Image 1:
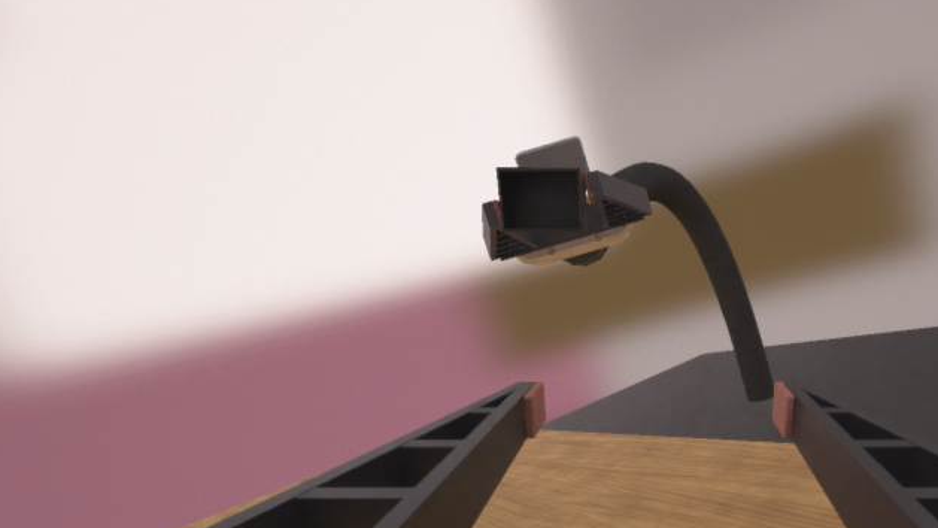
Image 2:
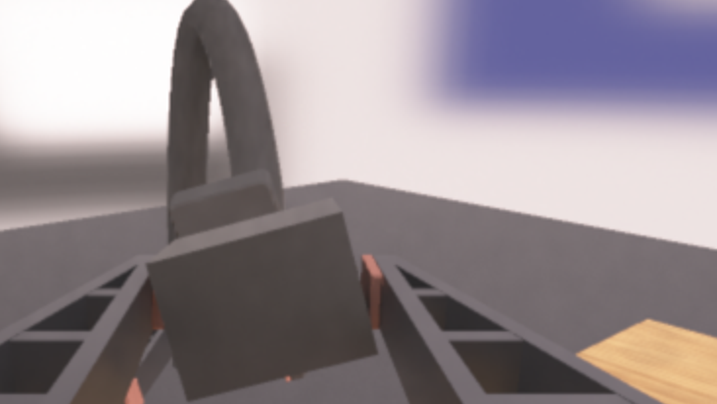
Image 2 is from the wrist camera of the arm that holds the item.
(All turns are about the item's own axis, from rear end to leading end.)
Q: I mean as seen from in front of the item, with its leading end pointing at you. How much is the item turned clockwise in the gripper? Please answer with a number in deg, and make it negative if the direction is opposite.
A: 15
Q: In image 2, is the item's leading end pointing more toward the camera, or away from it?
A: away
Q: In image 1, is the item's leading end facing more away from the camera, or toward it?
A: toward
